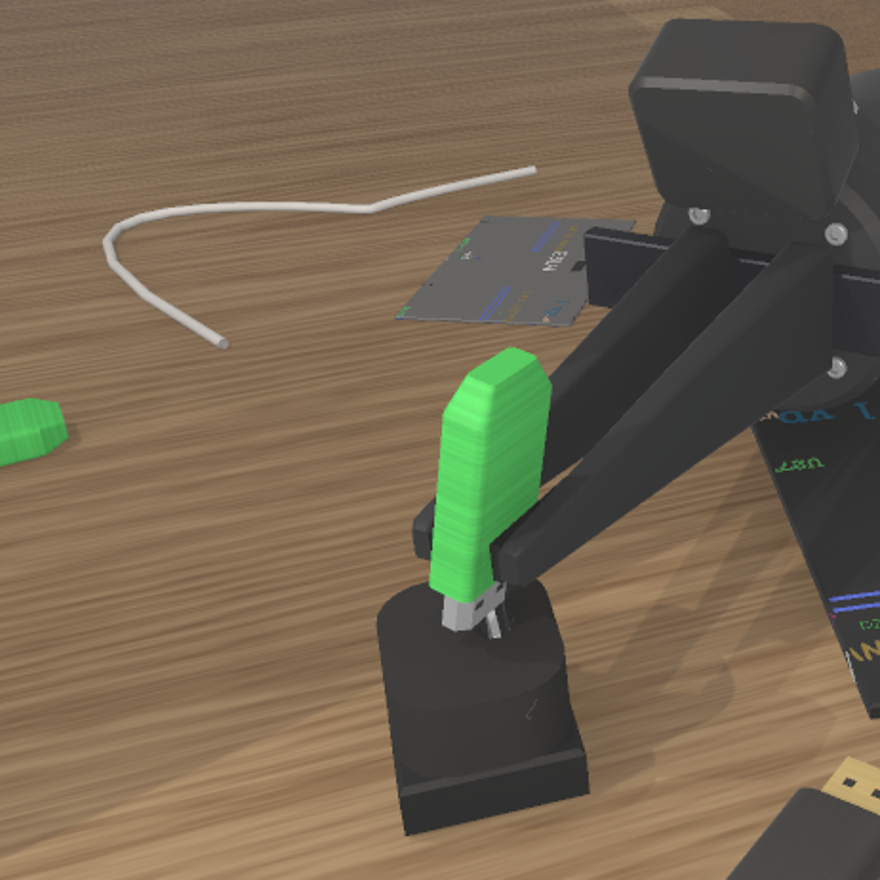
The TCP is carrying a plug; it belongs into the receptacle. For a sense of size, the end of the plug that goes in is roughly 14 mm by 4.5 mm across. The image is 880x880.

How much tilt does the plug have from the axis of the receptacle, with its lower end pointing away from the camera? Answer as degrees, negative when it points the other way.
5
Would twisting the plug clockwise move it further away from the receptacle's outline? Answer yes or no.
Yes
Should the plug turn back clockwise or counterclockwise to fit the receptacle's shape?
counterclockwise
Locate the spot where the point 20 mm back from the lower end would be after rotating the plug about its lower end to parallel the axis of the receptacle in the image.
[463, 511]
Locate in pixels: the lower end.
[477, 610]
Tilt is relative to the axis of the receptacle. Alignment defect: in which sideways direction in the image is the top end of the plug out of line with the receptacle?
Right
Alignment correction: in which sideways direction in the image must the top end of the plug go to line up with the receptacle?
Left
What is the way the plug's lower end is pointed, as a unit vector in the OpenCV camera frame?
[-0.17, 0.86, 0.48]
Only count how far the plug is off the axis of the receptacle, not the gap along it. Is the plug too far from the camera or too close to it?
Too close to the camera, by 2.5 mm.
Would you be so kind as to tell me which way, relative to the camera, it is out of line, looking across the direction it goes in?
Toward the camera
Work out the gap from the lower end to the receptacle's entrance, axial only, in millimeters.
2.9
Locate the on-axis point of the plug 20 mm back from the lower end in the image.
[486, 515]
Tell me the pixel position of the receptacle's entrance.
[491, 613]
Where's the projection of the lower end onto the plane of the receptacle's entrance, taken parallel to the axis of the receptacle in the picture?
[478, 623]
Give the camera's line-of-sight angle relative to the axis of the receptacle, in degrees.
55
